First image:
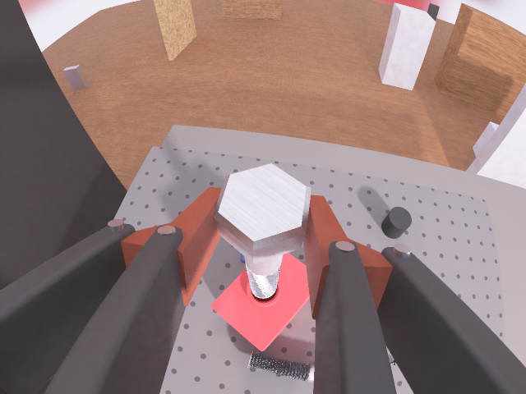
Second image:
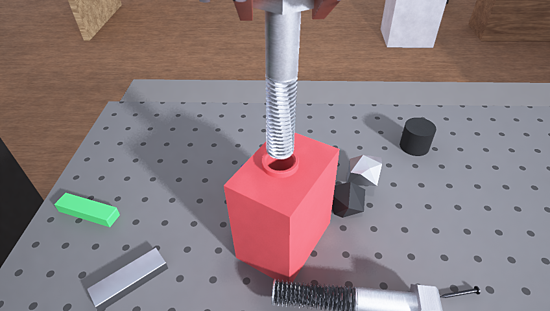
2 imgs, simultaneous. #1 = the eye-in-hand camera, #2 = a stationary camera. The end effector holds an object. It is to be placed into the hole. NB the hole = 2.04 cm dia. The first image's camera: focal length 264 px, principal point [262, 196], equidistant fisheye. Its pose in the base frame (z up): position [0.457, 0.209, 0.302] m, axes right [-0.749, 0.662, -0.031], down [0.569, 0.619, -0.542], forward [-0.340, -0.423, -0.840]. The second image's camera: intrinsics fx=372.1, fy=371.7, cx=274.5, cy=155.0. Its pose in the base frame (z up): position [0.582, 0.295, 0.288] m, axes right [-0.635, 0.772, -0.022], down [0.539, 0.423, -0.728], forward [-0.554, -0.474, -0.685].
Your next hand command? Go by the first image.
It's lined up and straight, so push it straight in.

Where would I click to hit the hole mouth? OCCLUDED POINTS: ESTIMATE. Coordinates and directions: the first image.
[263, 288]

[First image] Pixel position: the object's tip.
[263, 286]

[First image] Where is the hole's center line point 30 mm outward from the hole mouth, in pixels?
[262, 279]

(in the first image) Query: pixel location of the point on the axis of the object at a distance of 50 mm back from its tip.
[263, 265]

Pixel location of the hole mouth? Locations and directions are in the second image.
[280, 159]

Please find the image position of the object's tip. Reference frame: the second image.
[279, 150]

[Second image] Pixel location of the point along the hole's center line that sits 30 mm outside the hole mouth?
[279, 127]

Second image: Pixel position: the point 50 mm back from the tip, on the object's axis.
[281, 91]

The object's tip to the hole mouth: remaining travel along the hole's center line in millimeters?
9 mm

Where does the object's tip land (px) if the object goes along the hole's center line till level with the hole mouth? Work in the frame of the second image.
[280, 159]

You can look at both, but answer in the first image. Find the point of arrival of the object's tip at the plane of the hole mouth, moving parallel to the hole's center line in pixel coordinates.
[263, 288]
